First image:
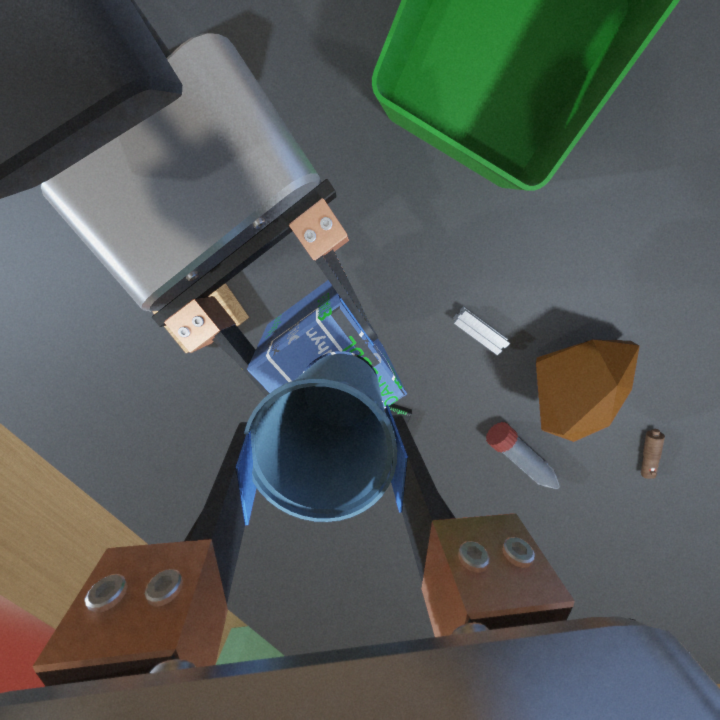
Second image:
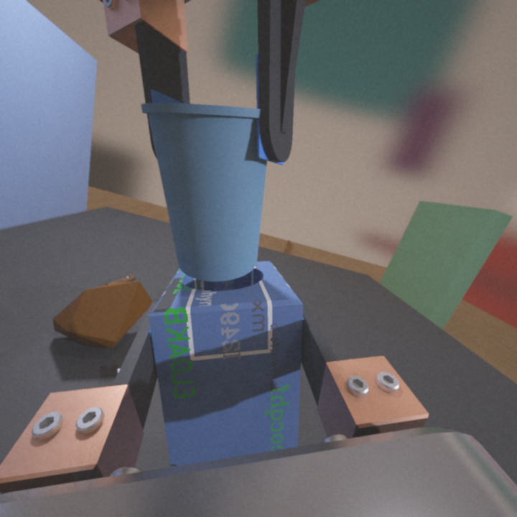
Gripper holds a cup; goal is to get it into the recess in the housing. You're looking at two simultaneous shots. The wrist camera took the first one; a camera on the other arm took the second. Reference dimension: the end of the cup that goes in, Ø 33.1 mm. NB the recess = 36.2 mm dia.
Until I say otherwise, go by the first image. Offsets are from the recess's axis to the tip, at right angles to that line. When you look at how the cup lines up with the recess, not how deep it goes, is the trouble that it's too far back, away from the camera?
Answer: No

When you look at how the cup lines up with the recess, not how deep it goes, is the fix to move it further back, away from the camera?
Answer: Yes

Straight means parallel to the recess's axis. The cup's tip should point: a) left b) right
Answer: a

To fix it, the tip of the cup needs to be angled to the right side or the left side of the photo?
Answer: It needs to be angled to the left side.

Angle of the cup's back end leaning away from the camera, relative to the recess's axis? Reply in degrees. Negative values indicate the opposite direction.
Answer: -13

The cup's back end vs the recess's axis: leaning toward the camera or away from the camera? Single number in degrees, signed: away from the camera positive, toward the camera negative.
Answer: -13

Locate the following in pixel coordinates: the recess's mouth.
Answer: (339, 388)

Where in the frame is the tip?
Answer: (341, 391)

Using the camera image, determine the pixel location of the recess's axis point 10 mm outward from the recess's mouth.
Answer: (341, 399)

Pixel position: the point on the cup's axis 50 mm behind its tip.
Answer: (322, 445)

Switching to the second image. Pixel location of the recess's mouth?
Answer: (223, 275)

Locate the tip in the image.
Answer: (218, 259)

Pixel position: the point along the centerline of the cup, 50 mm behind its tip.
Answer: (212, 126)

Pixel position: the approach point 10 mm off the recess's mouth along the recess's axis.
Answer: (222, 254)

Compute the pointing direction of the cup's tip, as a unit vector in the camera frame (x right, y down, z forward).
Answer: [-0.04, 0.87, 0.49]

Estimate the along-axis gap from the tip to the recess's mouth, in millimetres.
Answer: 8.3 mm

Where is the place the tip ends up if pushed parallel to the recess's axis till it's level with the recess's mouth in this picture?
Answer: (219, 277)

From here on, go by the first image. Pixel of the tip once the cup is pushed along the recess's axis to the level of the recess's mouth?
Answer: (339, 382)
